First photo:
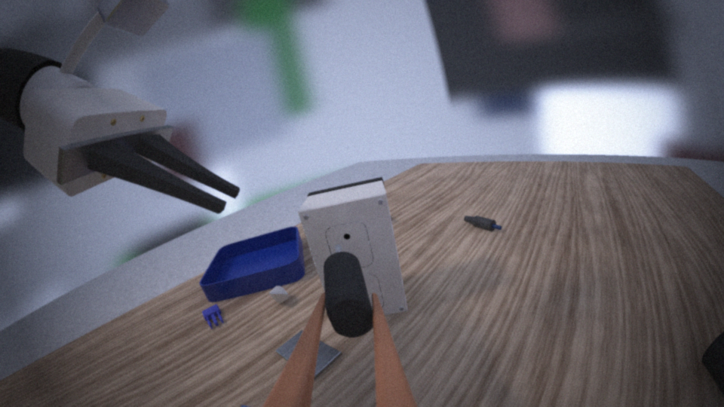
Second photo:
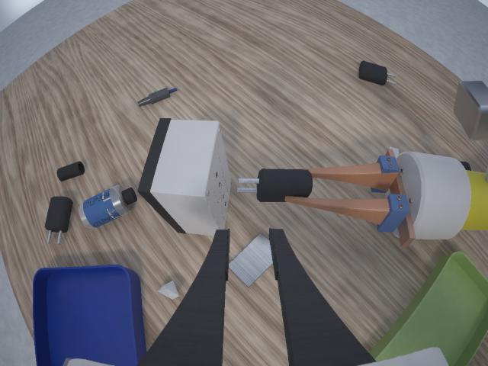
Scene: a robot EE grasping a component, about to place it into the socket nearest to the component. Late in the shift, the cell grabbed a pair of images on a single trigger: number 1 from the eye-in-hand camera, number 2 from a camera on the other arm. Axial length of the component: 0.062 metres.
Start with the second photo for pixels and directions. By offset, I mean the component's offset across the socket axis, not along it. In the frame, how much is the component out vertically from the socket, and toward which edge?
4 mm, toward the bottom edge

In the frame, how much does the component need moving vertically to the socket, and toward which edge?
4 mm, toward the top edge

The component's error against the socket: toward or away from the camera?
Toward

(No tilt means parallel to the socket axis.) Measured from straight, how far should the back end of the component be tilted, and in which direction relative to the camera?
9°, toward the camera

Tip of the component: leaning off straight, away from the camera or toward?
Toward

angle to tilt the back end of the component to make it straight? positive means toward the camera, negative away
+9°

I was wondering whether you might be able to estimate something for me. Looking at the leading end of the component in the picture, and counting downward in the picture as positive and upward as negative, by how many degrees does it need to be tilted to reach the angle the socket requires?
-4°

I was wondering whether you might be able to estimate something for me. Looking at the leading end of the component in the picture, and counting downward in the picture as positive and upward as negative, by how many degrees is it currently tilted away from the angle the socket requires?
+4°

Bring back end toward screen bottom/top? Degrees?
Toward screen bottom, 4°
